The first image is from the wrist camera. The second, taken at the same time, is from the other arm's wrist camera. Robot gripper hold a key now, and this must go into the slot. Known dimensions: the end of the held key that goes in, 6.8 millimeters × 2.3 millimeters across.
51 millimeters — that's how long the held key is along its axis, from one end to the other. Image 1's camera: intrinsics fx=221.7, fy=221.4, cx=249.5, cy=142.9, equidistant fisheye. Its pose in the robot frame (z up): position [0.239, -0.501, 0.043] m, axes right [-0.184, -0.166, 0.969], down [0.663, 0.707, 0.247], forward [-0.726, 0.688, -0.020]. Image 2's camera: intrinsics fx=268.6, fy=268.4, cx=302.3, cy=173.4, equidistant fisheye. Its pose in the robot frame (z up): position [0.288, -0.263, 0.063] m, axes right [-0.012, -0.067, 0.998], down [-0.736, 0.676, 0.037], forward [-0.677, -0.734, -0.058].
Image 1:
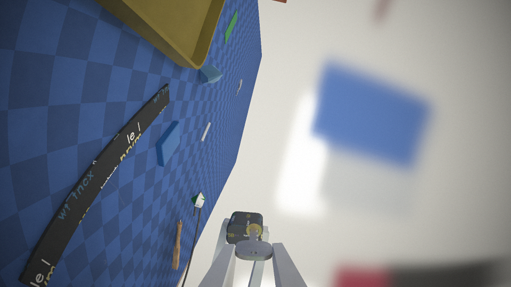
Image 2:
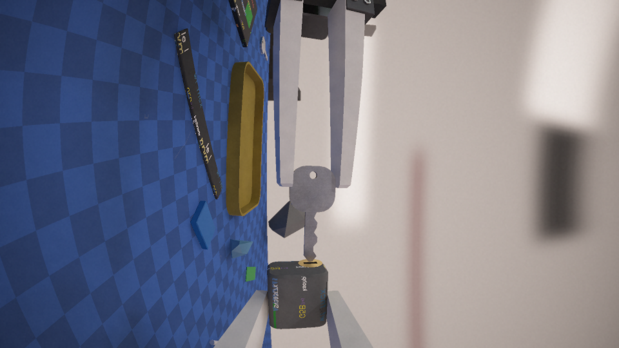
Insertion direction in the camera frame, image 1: [0.06, -0.03, 1.00]
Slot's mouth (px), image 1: [254, 230]
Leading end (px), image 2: [309, 260]

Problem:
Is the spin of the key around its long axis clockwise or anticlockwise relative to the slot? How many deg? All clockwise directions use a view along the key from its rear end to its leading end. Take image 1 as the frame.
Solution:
Hard to tell from this view: probably between 11 deg clockwise and 21 deg anticlockwise. I'd look again from closer, or from another side.
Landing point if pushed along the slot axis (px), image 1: [254, 228]
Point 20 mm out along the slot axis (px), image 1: [252, 241]
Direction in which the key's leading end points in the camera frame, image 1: [0.02, 0.02, 1.00]

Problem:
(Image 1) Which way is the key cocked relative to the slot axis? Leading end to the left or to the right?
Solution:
Left

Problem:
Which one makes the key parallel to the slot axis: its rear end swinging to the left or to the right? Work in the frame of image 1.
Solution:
Left
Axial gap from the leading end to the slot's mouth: 0.0006 m
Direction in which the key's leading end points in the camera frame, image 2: [-0.03, 1.00, -0.02]
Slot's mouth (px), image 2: [310, 262]

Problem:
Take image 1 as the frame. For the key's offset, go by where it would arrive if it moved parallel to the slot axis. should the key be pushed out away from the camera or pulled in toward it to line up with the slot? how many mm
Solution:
pushed out away from the camera, 1.6 mm

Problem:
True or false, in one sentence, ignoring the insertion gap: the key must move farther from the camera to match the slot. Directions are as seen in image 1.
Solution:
True, it must move farther from the camera.
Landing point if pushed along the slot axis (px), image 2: [309, 261]

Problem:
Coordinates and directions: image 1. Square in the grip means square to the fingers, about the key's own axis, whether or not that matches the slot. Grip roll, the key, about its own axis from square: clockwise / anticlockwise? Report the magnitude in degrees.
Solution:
Unclear from this view: somewhere between 31 deg clockwise and 1 deg anticlockwise. I'd look again from closer, or from another side.
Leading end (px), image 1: [254, 229]

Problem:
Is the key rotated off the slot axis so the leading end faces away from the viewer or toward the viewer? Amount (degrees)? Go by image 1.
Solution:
Away, 3 deg

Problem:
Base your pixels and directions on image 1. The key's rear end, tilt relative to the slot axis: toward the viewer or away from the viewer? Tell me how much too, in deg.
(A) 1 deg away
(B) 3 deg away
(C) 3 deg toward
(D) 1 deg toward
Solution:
C
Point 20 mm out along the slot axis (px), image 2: [310, 226]
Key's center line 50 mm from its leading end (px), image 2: [313, 167]
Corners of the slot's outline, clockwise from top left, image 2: [303, 262], [316, 261], [317, 263], [303, 264]

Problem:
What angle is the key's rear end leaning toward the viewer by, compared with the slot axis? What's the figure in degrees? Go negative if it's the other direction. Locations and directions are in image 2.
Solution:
-3

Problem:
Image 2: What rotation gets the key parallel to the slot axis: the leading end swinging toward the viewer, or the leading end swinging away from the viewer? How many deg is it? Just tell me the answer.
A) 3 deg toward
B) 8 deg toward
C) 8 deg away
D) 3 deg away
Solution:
D

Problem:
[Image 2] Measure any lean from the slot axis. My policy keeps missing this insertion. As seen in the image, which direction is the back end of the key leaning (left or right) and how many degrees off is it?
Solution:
Right, 2 degrees

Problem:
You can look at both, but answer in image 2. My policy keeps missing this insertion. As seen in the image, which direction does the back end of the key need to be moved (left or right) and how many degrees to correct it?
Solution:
Left, 2 degrees
